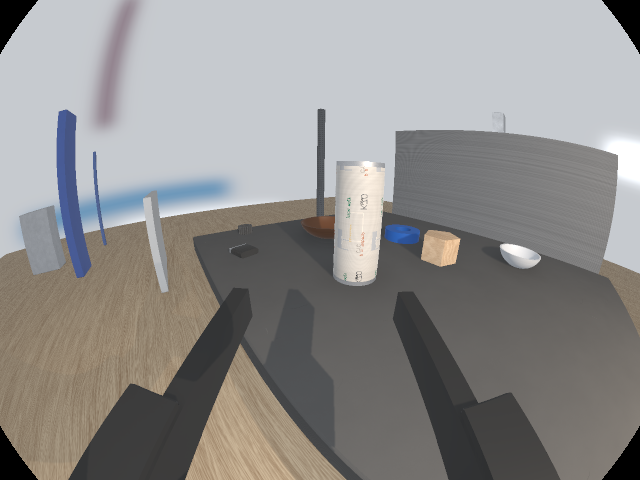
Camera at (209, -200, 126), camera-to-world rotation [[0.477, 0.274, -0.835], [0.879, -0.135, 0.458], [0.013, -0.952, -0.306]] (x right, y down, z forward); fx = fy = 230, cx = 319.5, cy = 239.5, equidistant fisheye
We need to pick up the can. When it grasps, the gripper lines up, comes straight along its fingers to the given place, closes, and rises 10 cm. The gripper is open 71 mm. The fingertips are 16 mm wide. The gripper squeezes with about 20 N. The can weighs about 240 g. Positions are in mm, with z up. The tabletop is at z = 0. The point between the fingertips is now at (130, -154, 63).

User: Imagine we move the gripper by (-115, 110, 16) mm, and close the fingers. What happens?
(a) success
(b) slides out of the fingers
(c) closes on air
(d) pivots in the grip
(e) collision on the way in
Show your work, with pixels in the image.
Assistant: Open fingertips: (327, 211) and (390, 213)
Their height above the table: 79 mm
Way in: clear.
The fingers overlap it by 21 mm from their tips.
Width at the pads: 51 mm
Once gripped, the pads press on it about 10° from head-on.
Weight: about 240 g
Center of mass: (358, 222)
The pads can hold that.
Answer: a
